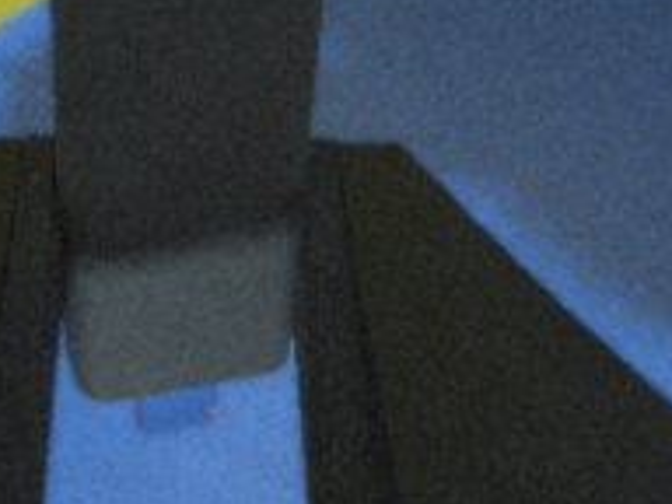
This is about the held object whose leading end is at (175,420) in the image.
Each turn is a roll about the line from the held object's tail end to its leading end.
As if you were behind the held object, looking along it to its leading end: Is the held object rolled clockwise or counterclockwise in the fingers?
Counterclockwise

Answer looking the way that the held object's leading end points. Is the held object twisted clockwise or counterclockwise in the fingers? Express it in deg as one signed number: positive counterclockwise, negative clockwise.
+14

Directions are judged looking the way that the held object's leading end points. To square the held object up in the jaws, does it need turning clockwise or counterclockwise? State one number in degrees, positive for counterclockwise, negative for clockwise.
-14
